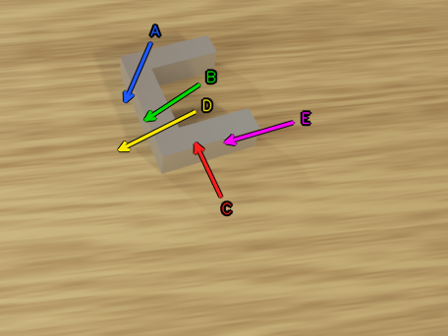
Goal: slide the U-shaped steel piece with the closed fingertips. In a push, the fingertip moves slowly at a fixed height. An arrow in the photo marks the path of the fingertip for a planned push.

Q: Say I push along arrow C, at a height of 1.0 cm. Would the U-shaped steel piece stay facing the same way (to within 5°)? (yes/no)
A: yes

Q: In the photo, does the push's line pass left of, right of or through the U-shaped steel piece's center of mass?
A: Through it

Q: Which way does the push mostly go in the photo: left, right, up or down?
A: up
